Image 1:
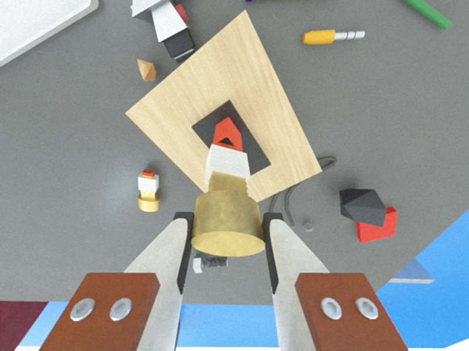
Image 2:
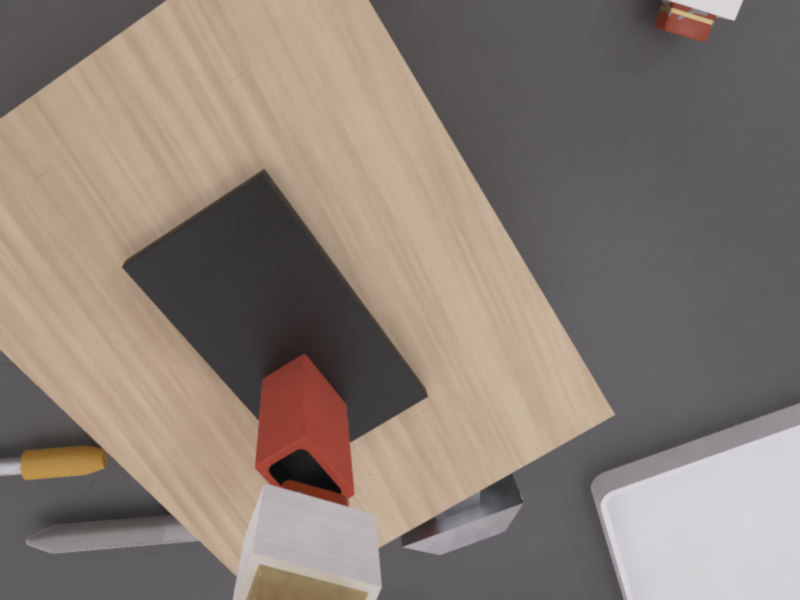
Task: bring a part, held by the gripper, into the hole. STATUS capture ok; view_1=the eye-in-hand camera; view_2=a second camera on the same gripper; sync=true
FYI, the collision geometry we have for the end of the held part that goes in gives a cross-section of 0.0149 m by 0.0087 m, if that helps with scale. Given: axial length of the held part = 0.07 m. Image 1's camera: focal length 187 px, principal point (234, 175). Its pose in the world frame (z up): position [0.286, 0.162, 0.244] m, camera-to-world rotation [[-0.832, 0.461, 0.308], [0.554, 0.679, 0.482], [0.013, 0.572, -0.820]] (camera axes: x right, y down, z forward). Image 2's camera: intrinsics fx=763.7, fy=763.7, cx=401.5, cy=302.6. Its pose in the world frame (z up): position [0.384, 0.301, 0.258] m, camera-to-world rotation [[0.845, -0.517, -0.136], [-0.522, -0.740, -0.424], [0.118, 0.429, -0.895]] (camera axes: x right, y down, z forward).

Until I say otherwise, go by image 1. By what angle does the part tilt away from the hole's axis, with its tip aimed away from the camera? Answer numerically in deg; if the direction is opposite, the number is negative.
-8

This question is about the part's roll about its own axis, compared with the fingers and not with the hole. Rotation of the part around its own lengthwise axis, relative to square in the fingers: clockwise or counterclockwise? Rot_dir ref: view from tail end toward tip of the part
Clockwise

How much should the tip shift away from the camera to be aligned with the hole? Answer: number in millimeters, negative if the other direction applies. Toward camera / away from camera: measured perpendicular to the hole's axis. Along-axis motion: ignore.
1.8

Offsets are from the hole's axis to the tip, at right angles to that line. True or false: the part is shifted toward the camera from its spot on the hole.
True

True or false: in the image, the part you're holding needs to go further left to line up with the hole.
False

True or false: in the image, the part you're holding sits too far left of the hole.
True

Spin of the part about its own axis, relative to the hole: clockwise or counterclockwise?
Counterclockwise

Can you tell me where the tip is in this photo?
(226, 149)

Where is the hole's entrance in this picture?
(228, 148)

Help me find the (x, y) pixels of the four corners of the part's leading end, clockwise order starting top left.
(218, 142), (237, 147), (233, 156), (214, 151)

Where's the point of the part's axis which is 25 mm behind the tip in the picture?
(227, 173)

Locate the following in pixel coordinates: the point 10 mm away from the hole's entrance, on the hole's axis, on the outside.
(227, 155)

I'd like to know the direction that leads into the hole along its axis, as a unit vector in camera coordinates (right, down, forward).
[-0.01, -0.57, 0.82]

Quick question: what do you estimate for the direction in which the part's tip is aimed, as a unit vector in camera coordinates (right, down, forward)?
[-0.05, -0.68, 0.73]

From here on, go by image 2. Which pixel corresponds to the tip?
(311, 503)

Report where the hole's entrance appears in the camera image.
(305, 481)

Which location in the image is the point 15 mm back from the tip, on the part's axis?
(309, 545)

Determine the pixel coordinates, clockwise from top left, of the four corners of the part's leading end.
(285, 478), (349, 496), (336, 528), (273, 510)

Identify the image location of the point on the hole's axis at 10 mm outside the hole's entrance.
(305, 512)

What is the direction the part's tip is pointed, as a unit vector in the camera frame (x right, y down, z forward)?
[-0.08, -0.30, 0.95]

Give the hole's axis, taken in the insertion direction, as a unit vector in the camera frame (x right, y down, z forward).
[-0.12, -0.43, 0.90]

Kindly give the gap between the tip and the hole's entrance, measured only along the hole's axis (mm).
5.1

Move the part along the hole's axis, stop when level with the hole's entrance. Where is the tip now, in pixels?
(311, 488)

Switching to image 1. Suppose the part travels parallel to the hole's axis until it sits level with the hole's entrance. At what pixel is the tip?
(226, 146)

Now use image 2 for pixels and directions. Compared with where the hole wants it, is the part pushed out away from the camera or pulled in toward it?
Pushed out

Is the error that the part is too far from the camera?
Yes
